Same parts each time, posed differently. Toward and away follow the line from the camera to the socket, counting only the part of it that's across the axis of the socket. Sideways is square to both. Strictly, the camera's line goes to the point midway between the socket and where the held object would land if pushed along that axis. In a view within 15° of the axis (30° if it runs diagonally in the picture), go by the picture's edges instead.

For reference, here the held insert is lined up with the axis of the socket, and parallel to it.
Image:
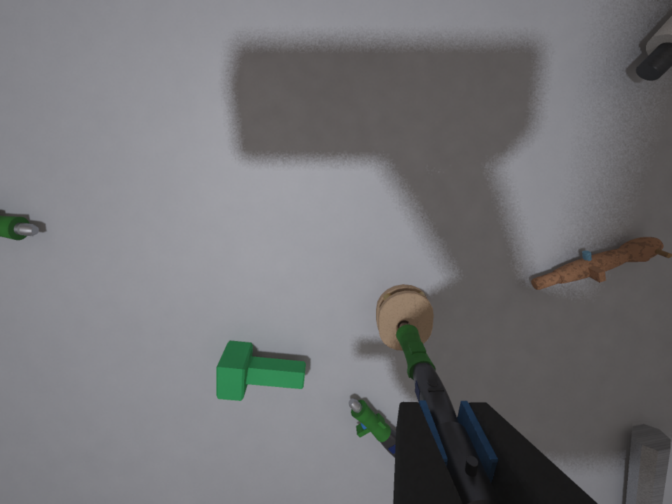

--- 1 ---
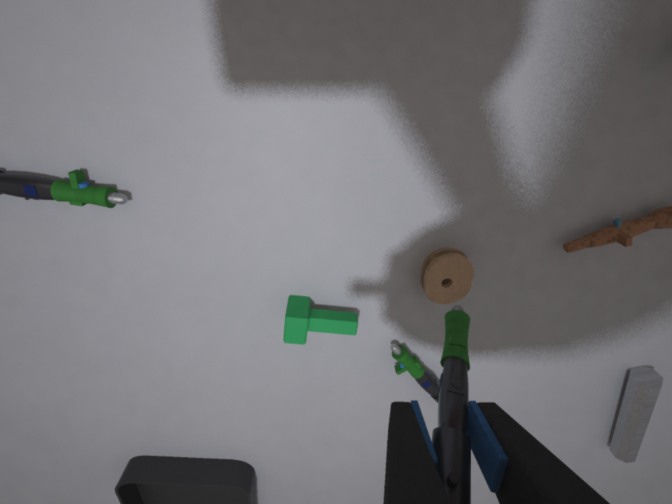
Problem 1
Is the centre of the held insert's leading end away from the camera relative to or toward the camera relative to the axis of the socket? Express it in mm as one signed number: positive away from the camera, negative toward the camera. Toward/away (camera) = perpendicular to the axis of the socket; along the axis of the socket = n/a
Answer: -10.4

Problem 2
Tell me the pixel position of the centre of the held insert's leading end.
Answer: [457, 308]

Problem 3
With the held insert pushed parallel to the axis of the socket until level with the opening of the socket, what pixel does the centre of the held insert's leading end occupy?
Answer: [436, 270]

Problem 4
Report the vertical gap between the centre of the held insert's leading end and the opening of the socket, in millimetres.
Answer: 30.6 mm

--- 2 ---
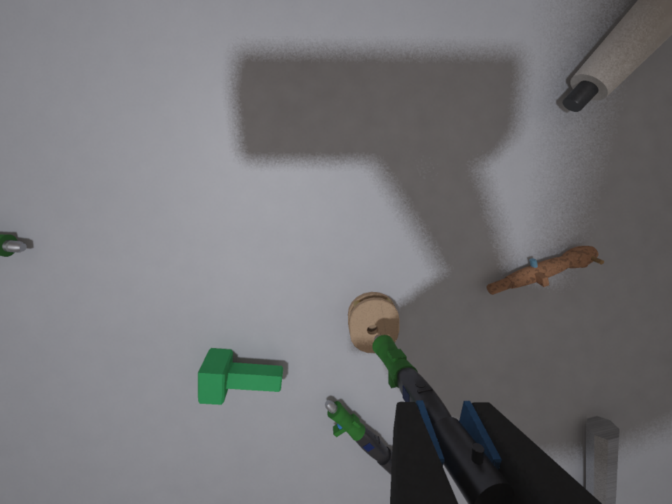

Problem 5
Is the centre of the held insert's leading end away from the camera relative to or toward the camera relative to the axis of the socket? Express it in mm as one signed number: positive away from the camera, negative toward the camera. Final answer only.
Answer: -3.3

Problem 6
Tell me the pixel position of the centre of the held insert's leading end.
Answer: [377, 337]

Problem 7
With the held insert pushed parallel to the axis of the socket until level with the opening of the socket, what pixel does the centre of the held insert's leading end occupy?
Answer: [373, 324]

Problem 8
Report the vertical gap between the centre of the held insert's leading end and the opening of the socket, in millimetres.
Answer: 11.9 mm

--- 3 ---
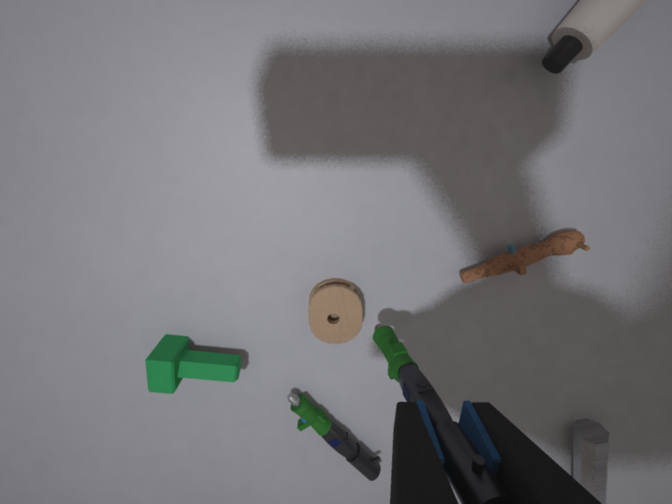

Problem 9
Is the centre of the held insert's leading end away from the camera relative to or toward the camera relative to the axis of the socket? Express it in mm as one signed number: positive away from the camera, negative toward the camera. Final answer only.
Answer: 6.0

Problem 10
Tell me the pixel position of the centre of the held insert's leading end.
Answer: [378, 326]

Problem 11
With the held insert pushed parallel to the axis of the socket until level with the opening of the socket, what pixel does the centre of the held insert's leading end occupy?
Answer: [377, 322]

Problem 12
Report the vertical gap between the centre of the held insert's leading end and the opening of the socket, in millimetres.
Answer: 3.3 mm

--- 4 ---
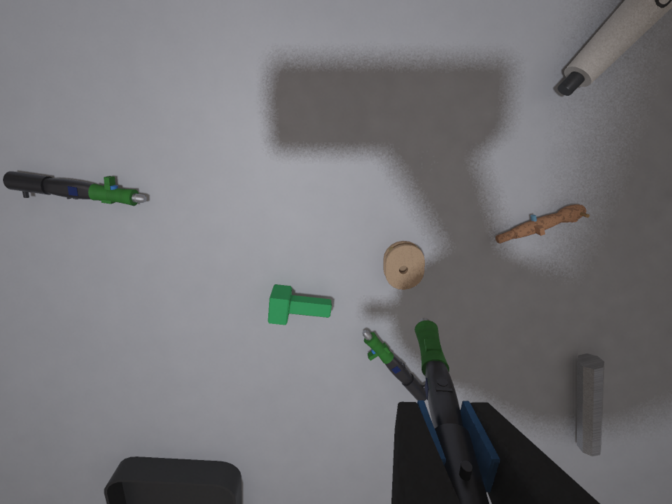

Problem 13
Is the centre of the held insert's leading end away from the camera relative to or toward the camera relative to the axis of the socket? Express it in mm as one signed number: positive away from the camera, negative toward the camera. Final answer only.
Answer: -4.8

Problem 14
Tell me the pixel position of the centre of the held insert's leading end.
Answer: [424, 320]

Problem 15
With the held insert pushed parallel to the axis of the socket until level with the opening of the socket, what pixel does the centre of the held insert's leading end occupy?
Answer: [395, 266]

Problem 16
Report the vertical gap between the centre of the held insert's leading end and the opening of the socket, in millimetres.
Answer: 62.9 mm

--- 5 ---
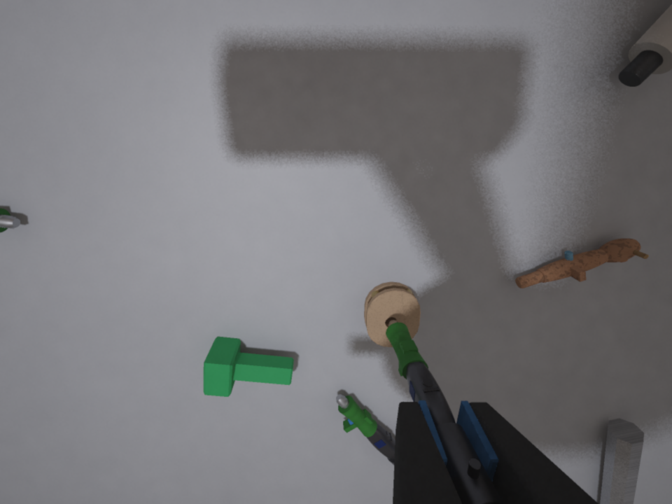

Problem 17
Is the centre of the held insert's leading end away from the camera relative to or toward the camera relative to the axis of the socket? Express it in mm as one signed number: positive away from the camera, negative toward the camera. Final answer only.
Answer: -1.2

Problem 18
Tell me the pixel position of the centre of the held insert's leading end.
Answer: [392, 323]

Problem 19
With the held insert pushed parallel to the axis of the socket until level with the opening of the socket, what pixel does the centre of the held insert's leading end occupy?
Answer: [391, 320]

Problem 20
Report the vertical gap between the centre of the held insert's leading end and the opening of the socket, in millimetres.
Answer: 2.5 mm

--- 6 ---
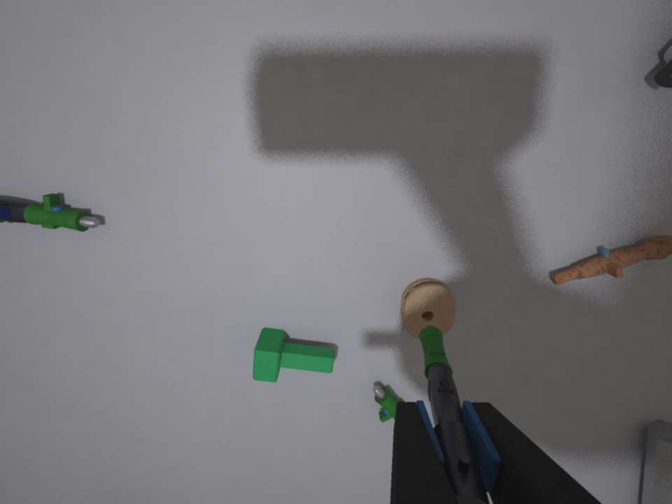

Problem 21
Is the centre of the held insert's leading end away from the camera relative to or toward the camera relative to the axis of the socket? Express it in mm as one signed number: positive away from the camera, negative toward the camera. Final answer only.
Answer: -1.9

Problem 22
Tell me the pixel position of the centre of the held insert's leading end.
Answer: [429, 327]

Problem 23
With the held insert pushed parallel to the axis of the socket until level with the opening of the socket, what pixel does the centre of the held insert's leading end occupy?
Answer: [423, 314]

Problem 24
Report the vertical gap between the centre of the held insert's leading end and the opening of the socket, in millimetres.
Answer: 11.5 mm
